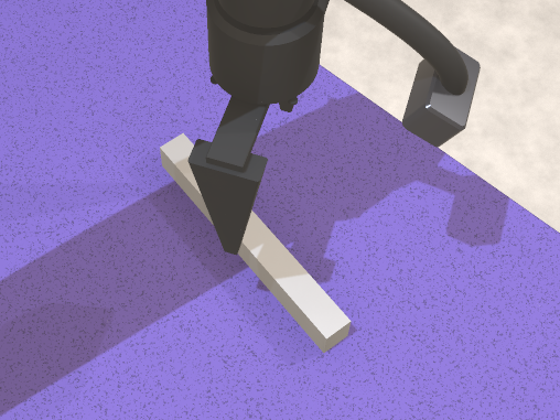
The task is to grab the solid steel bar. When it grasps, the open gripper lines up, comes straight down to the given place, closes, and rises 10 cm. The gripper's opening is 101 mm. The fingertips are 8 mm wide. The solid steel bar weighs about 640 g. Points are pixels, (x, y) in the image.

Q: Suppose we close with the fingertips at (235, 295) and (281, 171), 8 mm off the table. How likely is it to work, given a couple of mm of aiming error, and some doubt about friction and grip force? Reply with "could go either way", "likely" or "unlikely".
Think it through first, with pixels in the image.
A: Way in: clear.
The fingers overlap it by 15 mm from their tips.
They meet a corner or a slope.
That's too steep for friction to hold.
Answer: unlikely
